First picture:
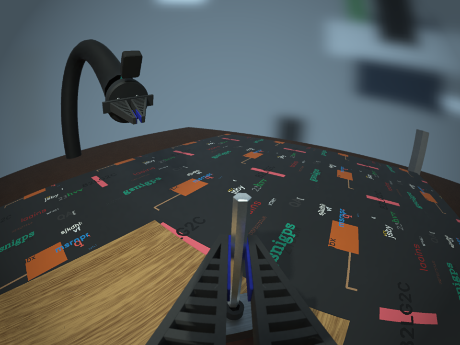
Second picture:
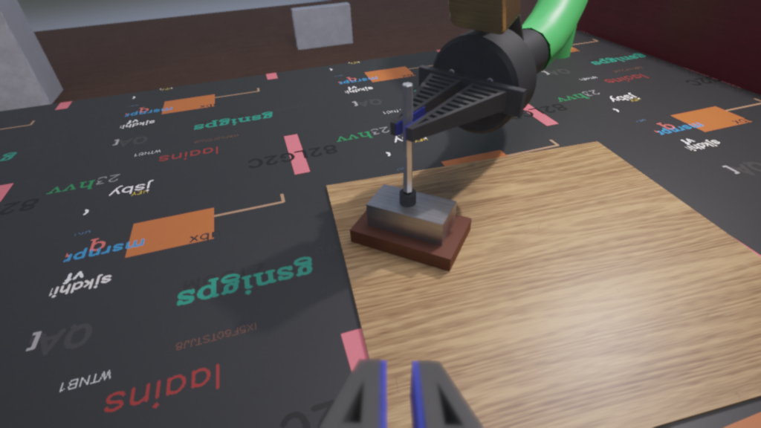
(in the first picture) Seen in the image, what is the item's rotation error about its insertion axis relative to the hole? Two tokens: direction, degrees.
clockwise 14

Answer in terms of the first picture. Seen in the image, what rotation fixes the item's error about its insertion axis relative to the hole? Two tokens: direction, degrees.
anticlockwise 14

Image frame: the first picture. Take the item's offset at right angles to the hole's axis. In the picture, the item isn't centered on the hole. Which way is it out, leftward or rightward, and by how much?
Leftward, 1.1 mm

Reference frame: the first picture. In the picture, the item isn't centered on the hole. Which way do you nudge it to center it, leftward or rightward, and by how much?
Rightward, 1.1 mm

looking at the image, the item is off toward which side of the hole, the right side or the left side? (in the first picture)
the left side
